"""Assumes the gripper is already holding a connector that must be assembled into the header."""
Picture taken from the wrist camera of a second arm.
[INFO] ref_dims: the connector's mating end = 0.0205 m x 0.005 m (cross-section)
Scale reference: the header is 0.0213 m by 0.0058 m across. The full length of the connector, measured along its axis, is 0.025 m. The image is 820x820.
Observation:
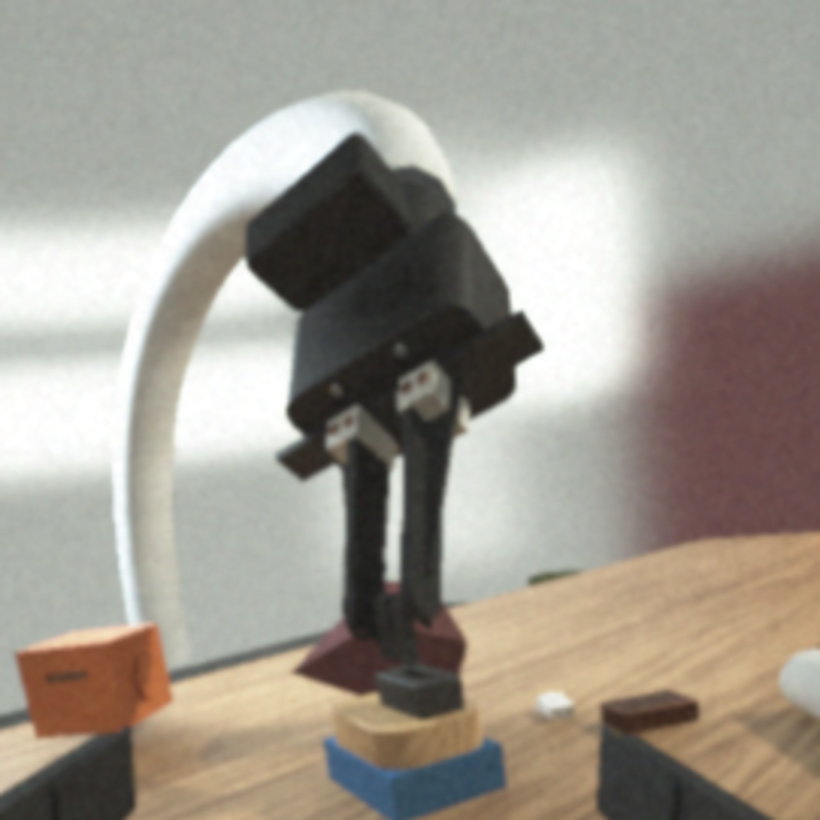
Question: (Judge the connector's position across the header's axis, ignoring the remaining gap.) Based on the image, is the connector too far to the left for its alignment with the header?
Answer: Yes
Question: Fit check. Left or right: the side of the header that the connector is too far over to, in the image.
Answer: Left
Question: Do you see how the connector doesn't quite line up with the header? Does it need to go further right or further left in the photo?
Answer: It needs to go further right.
